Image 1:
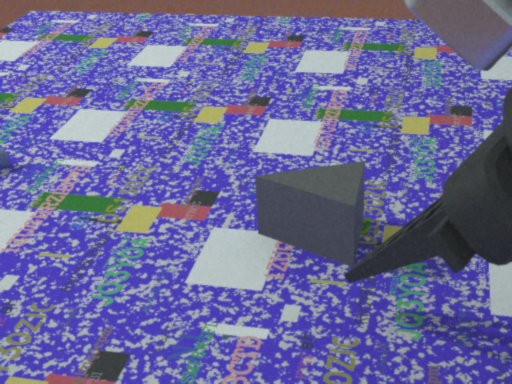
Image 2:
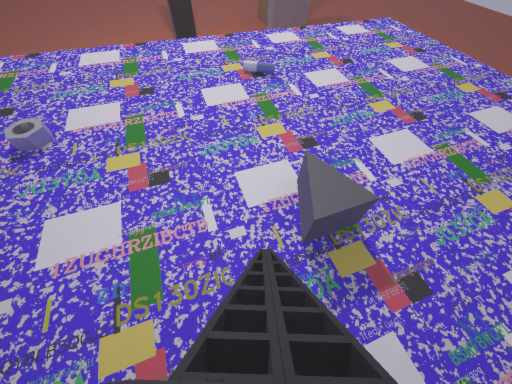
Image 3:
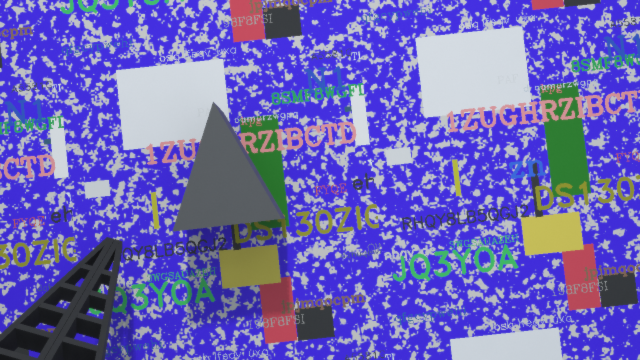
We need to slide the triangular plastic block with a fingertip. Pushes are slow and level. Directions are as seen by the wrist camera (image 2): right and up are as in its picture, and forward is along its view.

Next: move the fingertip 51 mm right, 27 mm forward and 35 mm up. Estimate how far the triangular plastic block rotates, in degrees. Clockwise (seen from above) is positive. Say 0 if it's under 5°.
-30
